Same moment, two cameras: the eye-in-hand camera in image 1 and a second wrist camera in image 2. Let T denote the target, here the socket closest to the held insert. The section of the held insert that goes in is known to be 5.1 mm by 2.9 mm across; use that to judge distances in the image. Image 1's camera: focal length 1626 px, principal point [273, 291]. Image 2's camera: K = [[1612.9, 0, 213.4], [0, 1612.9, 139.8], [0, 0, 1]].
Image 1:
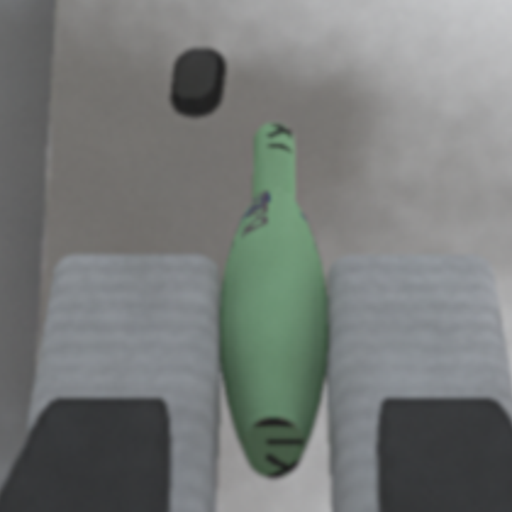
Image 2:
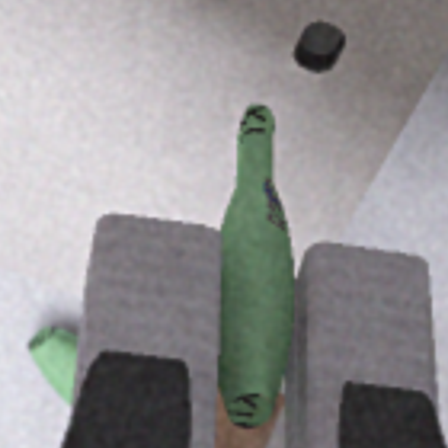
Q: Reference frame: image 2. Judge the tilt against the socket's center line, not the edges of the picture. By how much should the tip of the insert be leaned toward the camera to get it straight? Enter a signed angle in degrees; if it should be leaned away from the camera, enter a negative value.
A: -2°
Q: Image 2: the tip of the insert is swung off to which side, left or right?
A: left
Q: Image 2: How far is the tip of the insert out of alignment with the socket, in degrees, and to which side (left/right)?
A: 10 degrees, left
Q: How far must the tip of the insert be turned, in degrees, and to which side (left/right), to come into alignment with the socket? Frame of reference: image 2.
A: 10 degrees, right
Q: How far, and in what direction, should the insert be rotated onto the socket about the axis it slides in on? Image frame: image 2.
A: 7 degrees clockwise
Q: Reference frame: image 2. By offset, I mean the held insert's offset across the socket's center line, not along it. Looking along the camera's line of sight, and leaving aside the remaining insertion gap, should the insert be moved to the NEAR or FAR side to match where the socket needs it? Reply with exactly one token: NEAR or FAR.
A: NEAR
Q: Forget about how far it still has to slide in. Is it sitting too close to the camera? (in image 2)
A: No
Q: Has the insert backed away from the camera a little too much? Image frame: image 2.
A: Yes
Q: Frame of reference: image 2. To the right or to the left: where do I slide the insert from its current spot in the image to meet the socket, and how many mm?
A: To the right, 4.1 mm
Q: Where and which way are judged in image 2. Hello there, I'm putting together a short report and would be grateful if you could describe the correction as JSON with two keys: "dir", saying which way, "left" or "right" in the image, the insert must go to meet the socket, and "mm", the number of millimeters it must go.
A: {"dir": "right", "mm": 4.1}
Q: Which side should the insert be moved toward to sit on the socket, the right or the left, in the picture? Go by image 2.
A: right
